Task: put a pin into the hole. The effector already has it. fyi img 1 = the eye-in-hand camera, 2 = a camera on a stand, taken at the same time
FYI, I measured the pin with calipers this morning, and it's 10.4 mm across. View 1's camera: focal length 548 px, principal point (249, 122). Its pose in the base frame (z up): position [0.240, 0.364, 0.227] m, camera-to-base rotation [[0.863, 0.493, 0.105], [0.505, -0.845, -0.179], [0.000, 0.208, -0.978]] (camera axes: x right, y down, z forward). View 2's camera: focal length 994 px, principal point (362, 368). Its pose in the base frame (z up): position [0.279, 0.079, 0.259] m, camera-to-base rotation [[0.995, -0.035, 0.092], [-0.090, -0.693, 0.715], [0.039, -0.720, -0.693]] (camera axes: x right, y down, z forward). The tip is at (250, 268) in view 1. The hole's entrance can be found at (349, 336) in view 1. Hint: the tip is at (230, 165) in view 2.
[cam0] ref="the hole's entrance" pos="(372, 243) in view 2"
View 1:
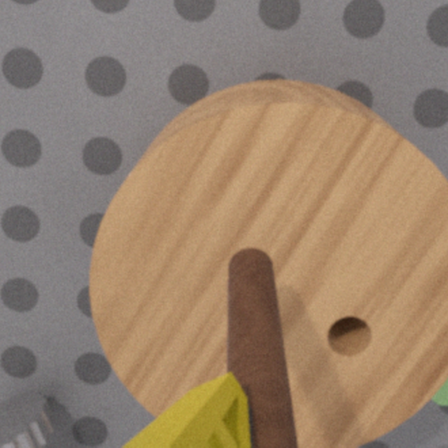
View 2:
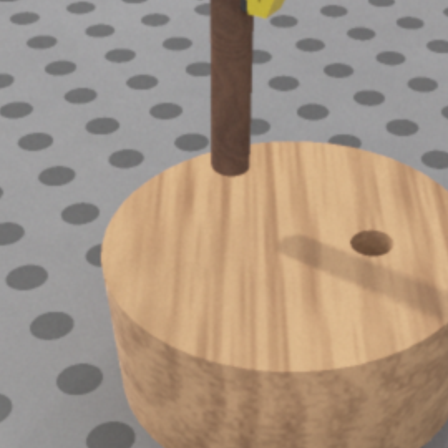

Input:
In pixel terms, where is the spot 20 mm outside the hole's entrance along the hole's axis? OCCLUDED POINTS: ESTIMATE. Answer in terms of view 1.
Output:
(364, 386)
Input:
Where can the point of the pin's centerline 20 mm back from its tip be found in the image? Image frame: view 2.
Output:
(231, 99)
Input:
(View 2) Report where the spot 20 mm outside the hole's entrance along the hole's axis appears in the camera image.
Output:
(375, 181)
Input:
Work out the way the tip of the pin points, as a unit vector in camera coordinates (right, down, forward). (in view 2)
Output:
[-0.10, 0.69, 0.72]
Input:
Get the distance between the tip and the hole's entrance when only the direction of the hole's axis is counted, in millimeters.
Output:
18.3
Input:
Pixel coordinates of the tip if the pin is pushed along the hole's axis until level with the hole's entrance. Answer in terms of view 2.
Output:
(233, 220)
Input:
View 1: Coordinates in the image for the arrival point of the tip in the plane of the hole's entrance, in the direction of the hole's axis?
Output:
(250, 235)
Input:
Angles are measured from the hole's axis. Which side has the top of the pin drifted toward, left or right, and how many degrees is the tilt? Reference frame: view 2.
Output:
Right, 4°
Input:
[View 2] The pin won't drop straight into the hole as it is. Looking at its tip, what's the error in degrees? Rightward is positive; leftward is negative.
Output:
-4°
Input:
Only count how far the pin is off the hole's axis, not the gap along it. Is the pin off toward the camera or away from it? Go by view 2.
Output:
away
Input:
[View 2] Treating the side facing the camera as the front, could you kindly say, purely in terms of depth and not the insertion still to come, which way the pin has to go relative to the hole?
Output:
Toward the front
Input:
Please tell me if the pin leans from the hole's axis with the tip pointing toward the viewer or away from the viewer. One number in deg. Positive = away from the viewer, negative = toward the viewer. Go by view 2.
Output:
2
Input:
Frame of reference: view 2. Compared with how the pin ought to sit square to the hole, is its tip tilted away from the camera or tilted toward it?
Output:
Away from the camera
